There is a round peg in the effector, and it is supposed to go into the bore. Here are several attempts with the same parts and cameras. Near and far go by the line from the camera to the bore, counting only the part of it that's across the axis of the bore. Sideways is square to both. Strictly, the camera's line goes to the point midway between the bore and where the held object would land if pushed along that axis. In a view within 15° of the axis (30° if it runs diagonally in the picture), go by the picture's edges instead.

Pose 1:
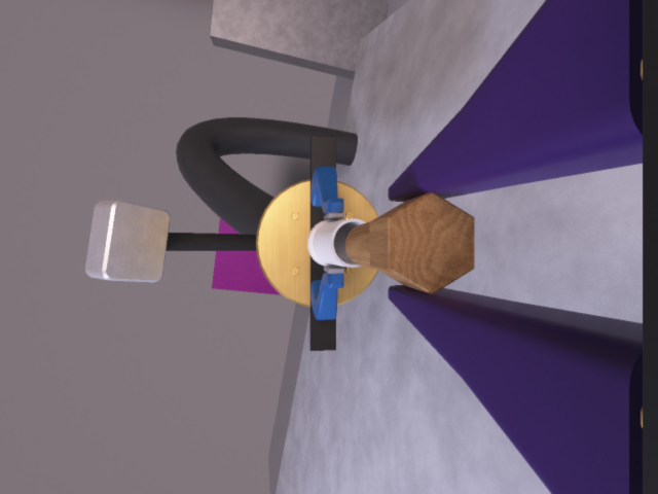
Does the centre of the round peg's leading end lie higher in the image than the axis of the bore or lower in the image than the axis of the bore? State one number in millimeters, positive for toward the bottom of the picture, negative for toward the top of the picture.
0.8
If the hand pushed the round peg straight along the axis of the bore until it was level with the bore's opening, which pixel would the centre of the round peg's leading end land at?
(358, 244)
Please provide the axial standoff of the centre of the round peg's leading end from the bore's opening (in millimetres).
7.5 mm

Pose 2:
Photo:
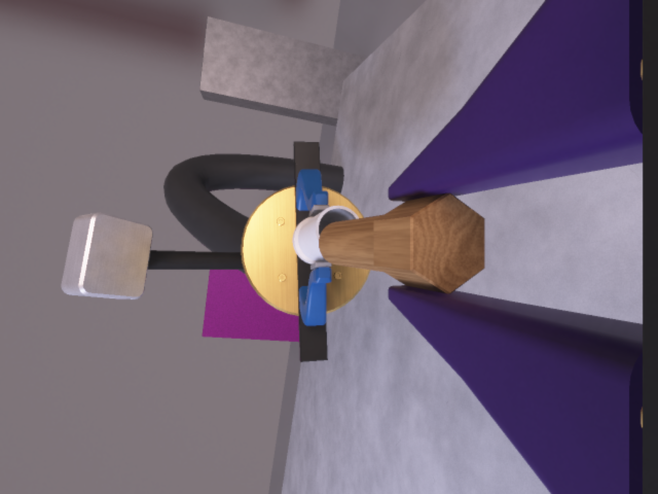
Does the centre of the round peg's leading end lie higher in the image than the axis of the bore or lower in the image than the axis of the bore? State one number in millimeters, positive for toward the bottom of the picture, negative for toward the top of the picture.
4.8
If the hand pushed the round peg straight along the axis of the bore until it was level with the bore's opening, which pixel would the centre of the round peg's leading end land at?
(335, 244)
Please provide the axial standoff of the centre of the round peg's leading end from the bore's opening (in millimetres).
3.0 mm

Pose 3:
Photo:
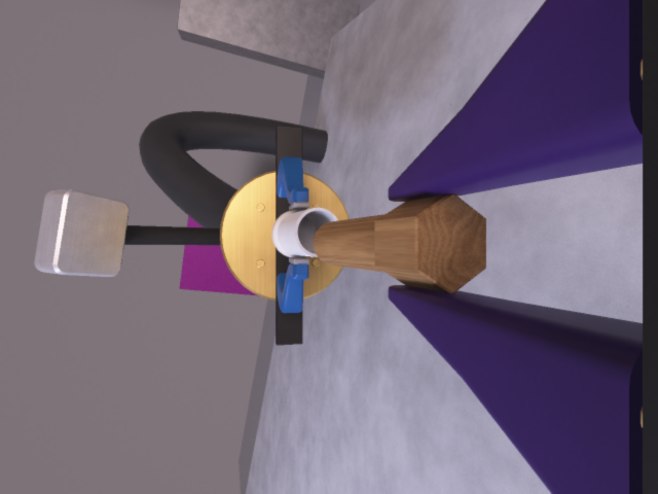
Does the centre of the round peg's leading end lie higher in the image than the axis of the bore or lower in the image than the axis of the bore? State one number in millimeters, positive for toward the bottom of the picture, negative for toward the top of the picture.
4.9
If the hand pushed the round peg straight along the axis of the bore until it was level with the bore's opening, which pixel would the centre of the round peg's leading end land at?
(323, 243)
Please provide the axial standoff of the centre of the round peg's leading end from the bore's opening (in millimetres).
9.3 mm

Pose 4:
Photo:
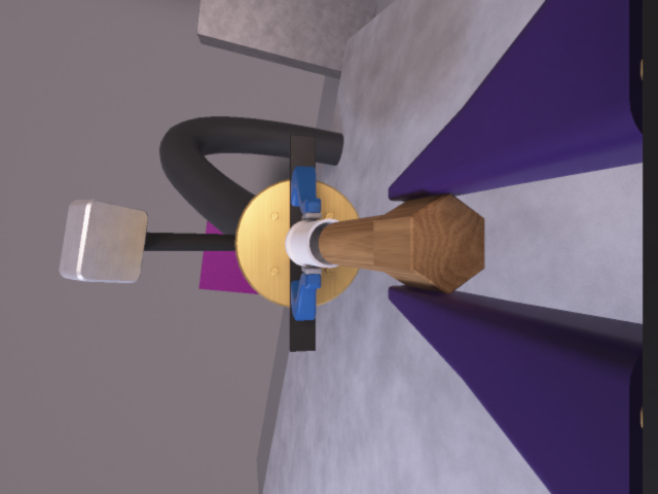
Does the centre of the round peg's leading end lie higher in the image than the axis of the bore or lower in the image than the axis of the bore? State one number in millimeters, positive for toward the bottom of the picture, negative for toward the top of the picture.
0.0
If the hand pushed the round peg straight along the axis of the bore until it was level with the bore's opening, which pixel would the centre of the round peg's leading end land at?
(330, 243)
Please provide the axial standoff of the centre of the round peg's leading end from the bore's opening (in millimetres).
9.2 mm

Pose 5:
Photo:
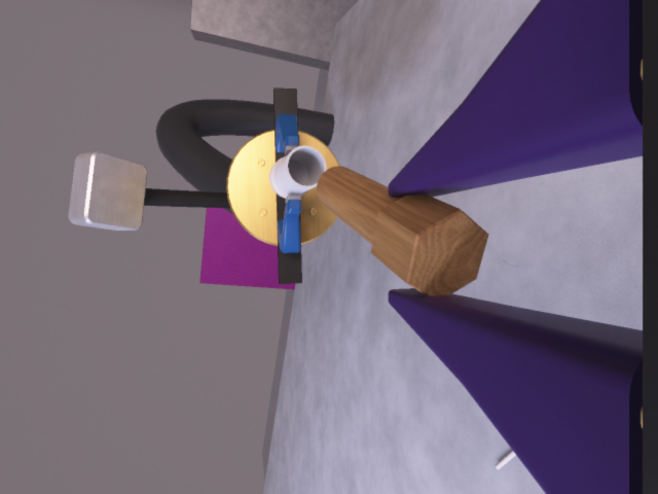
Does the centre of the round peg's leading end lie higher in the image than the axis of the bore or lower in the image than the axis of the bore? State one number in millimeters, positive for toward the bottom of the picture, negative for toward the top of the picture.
13.9
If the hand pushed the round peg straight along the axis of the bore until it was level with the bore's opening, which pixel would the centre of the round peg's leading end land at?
(307, 198)
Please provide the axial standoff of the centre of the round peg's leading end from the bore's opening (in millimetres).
40.2 mm

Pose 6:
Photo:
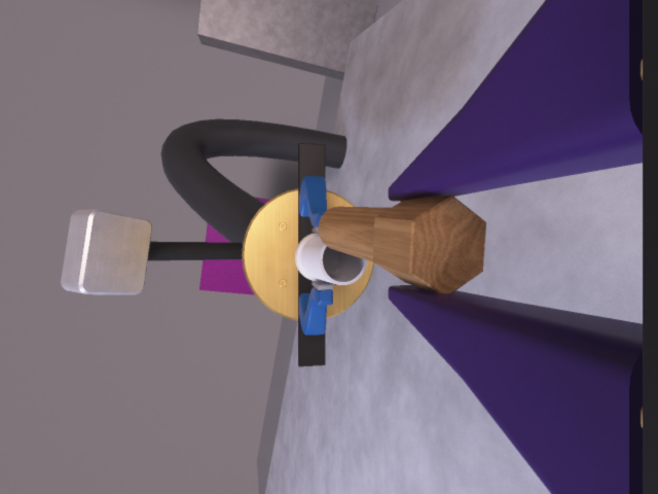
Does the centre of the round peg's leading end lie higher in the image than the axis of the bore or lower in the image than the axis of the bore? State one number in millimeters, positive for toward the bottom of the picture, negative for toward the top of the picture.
-13.3
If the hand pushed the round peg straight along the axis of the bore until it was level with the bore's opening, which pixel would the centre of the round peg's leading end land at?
(336, 228)
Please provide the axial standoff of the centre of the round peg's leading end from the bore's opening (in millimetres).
1.1 mm

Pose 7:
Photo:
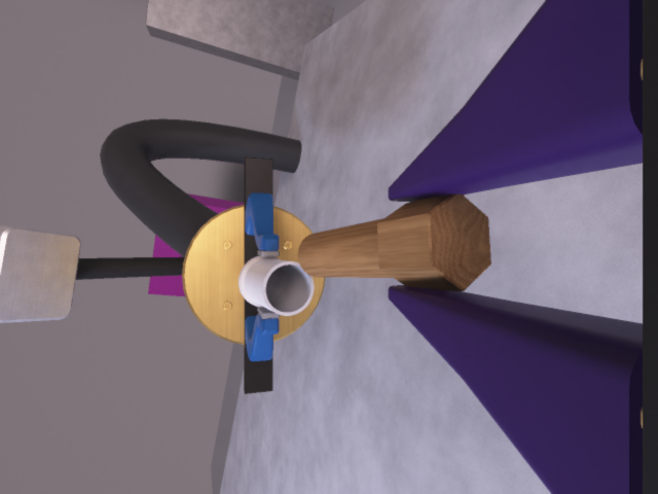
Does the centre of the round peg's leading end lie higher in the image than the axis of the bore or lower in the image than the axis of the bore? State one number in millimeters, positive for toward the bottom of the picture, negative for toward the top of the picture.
-15.0
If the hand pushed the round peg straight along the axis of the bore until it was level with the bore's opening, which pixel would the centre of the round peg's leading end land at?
(314, 255)
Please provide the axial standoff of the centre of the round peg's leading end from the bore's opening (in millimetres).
1.5 mm
